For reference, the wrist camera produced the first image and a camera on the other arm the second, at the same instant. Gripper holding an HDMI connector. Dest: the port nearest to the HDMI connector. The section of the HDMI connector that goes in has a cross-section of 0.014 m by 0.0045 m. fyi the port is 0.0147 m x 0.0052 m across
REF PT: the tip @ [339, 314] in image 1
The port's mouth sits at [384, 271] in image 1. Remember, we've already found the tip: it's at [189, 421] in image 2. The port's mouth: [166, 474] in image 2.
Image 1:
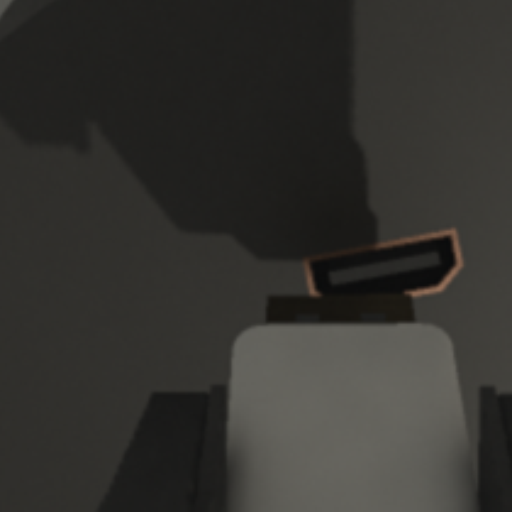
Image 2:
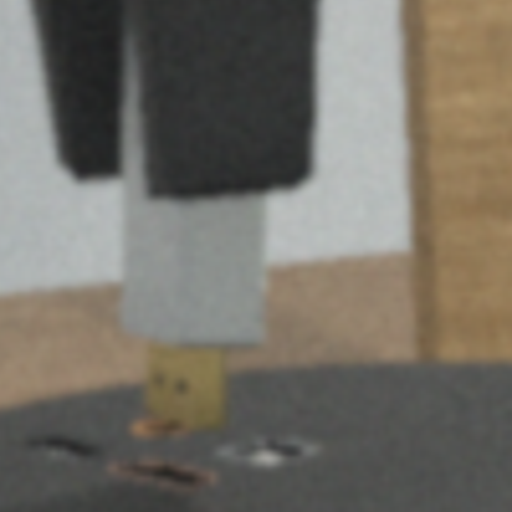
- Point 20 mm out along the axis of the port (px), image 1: [393, 371]
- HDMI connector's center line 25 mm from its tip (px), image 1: [348, 487]
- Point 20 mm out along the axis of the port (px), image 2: [152, 293]
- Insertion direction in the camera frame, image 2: [0.04, 0.96, 0.28]
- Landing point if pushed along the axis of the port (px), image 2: [193, 480]
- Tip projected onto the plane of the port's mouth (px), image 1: [338, 284]

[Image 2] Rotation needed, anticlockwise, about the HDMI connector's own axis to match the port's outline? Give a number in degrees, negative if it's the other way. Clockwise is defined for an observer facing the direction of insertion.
12

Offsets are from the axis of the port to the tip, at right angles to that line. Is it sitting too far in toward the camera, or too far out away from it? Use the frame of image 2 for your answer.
Too far in toward the camera

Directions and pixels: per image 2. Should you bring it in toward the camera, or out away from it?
Out away from it

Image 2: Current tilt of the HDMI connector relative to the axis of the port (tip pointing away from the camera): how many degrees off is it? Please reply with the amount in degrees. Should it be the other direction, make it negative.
-4

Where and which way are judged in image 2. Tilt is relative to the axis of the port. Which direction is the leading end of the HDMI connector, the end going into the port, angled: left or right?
left

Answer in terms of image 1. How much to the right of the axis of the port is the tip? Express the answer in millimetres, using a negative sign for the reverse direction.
-4.7
